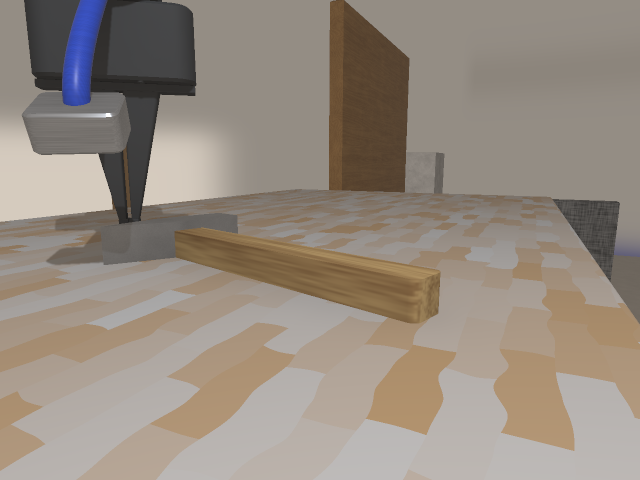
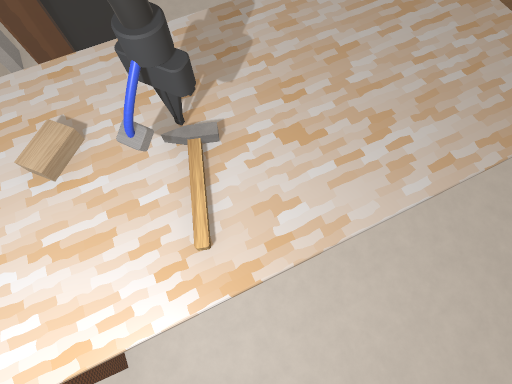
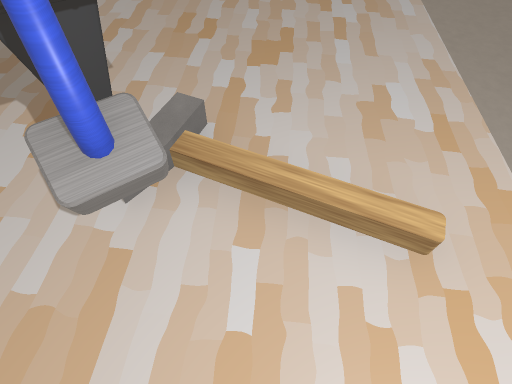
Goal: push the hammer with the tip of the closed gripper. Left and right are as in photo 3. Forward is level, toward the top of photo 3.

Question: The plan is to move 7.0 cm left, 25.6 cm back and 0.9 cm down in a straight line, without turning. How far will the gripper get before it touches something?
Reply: About 19.5 cm
